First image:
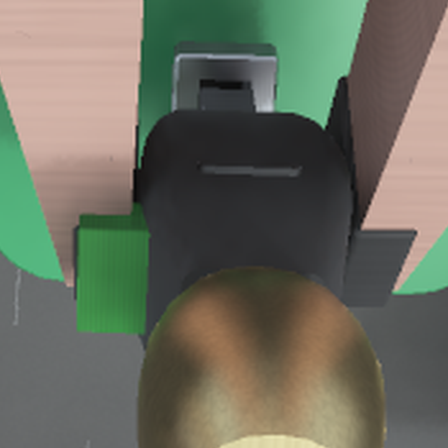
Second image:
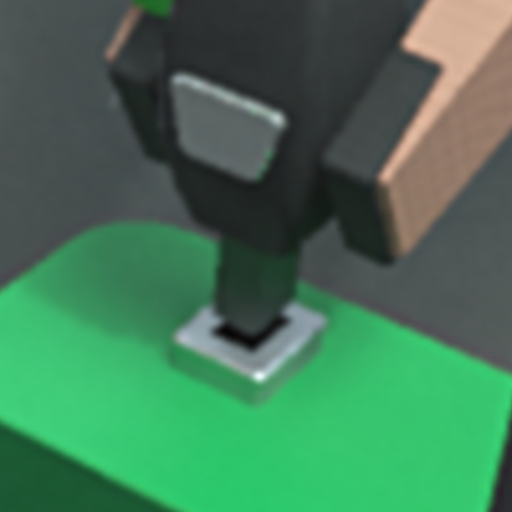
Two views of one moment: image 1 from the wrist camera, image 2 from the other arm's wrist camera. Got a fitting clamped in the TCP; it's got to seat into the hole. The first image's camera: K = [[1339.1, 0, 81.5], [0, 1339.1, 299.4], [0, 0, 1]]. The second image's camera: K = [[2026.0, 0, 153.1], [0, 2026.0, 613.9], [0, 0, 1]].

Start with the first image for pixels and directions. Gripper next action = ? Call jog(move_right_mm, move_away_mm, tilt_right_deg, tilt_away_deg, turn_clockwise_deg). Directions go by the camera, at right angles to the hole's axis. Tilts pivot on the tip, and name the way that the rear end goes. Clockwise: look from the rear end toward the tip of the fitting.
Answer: jog(0.0, 0.0, 0, 0, 0)
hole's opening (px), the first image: (223, 114)
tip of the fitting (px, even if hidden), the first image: (224, 121)
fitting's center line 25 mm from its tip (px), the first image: (234, 204)
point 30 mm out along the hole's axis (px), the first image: (236, 216)
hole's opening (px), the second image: (250, 326)
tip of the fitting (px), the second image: (253, 309)
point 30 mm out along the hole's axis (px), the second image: (276, 118)
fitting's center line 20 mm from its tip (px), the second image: (269, 172)
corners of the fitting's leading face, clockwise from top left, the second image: (213, 315), (251, 284), (292, 303), (255, 335)
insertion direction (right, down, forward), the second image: [-0.06, 0.71, 0.70]
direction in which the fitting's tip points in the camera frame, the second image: [-0.07, 0.72, 0.70]
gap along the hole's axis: 3 mm
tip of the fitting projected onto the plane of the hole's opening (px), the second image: (251, 326)
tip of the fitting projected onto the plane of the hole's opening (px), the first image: (223, 113)
